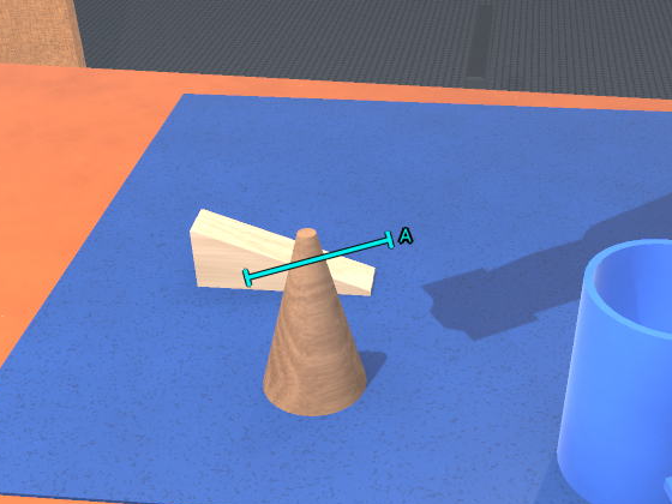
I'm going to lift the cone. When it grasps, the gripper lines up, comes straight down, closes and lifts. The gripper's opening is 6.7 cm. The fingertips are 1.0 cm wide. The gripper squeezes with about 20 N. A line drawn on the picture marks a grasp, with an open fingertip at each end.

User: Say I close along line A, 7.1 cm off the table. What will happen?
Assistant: It's held firmly, and lifts cleanly.
